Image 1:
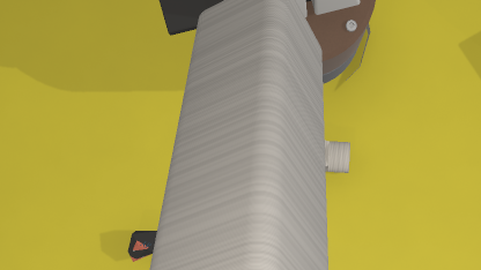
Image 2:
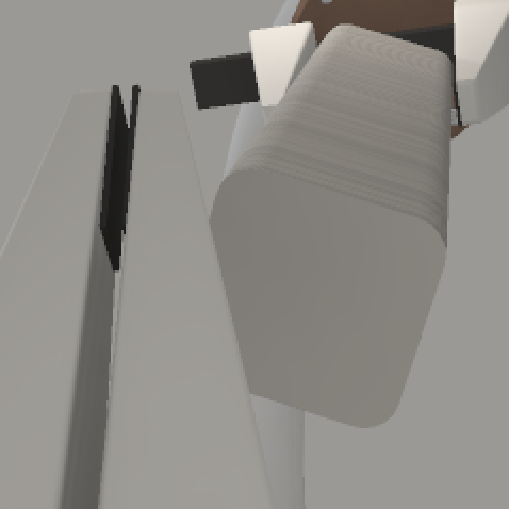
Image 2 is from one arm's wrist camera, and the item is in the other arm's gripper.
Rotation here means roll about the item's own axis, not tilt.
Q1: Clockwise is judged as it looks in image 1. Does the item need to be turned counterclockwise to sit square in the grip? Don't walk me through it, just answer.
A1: No
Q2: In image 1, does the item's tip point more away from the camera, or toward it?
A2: Away
